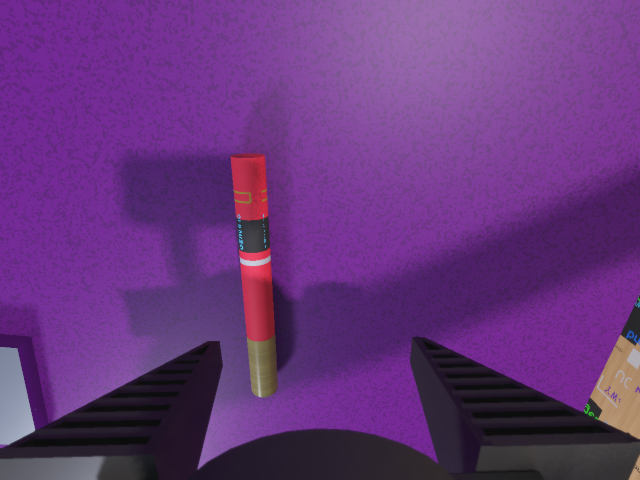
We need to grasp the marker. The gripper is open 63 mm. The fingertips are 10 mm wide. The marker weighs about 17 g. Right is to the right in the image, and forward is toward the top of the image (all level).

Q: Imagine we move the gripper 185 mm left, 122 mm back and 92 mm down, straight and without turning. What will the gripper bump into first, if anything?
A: The U-shaped solid steel part
